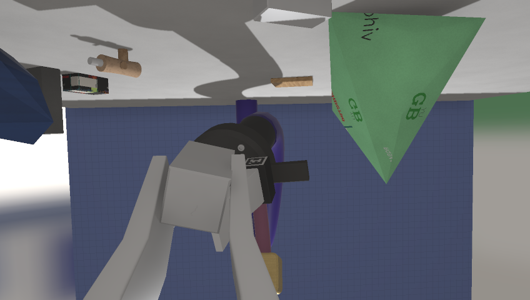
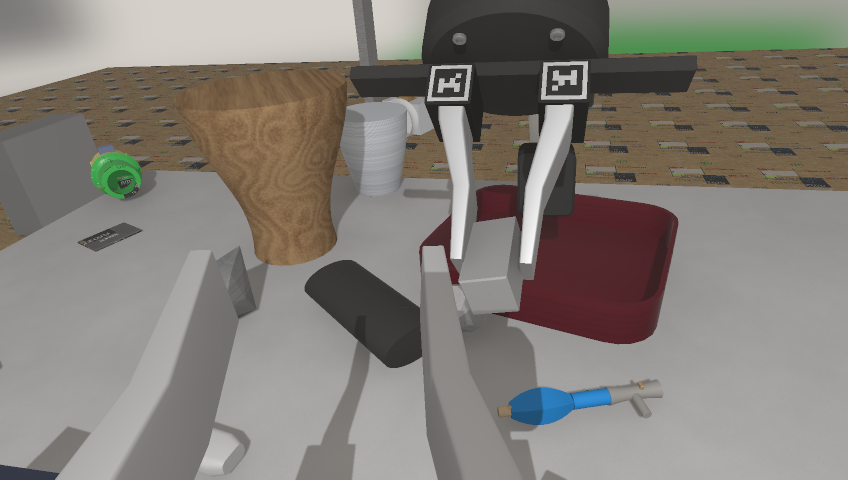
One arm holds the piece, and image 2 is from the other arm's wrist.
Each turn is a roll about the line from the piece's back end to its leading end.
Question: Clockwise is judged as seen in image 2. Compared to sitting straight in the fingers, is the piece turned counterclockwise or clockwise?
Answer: Counterclockwise
